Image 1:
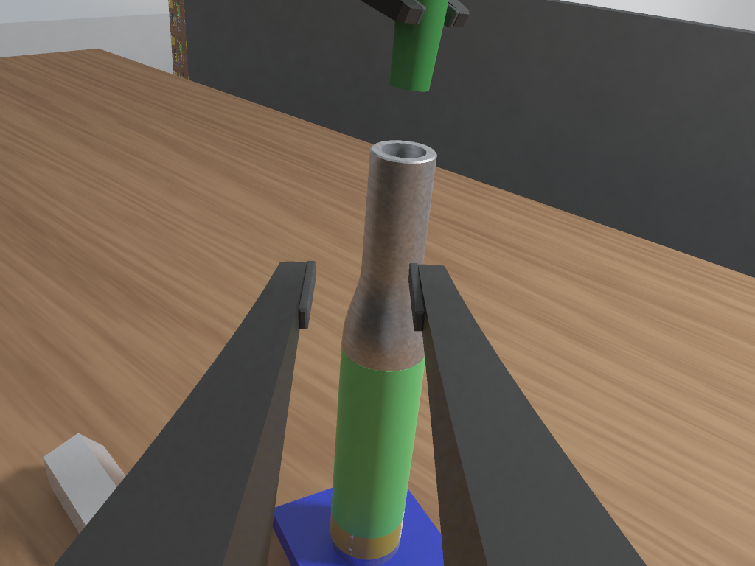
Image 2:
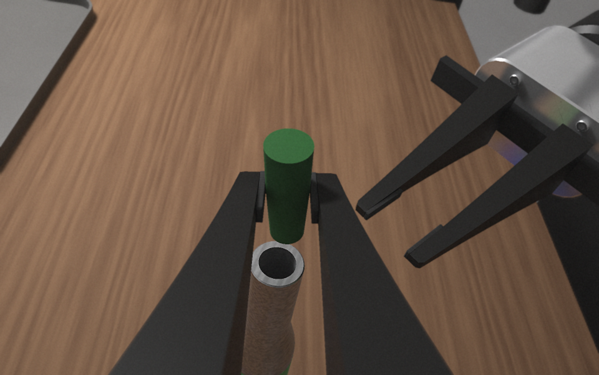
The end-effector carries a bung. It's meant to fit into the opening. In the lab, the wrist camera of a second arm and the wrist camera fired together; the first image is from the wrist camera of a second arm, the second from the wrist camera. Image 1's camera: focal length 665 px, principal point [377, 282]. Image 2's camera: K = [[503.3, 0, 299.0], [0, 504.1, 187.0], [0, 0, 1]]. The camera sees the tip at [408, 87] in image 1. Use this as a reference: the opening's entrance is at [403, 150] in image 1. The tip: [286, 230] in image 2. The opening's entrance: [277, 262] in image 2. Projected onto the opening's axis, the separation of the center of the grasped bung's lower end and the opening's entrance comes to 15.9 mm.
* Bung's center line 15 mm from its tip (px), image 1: [419, 20]
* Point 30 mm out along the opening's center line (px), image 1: [416, 23]
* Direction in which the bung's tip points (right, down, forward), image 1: [-0.14, 0.90, 0.42]
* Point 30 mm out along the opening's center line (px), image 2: [289, 198]
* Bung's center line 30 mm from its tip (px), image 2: [288, 153]
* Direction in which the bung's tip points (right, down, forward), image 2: [-0.03, 0.67, 0.74]
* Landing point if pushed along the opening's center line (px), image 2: [280, 261]
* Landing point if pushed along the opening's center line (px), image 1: [402, 151]
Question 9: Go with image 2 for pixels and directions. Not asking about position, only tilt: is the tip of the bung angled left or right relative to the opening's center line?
Right
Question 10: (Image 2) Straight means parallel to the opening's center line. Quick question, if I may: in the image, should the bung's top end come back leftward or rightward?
It should come back 6° rightward.
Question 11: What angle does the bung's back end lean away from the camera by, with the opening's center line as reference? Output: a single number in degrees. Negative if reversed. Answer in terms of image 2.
-1
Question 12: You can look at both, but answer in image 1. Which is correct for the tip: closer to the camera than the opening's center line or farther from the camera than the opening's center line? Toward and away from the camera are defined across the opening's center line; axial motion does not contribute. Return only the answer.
Closer
